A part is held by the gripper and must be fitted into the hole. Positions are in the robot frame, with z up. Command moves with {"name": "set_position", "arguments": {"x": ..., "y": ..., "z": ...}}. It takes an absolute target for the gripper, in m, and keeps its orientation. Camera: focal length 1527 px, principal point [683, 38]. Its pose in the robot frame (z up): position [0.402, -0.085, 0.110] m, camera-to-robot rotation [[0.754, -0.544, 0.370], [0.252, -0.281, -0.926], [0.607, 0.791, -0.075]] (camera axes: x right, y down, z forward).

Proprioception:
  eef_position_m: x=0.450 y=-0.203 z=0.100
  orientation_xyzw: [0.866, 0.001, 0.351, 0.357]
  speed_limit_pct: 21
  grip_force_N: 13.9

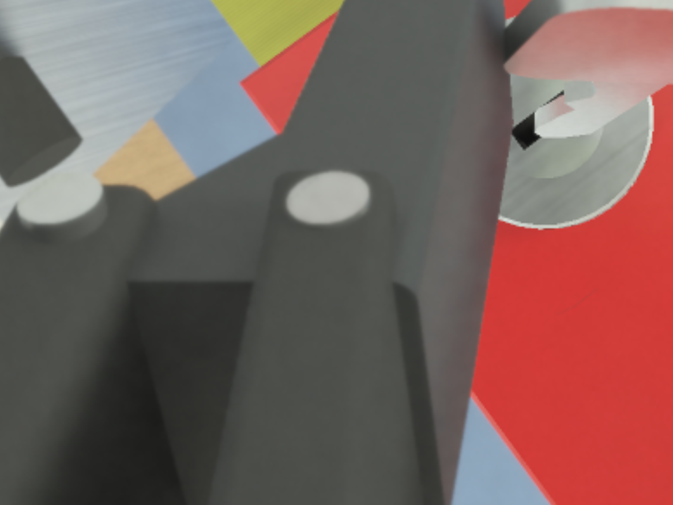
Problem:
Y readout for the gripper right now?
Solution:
-0.203 m
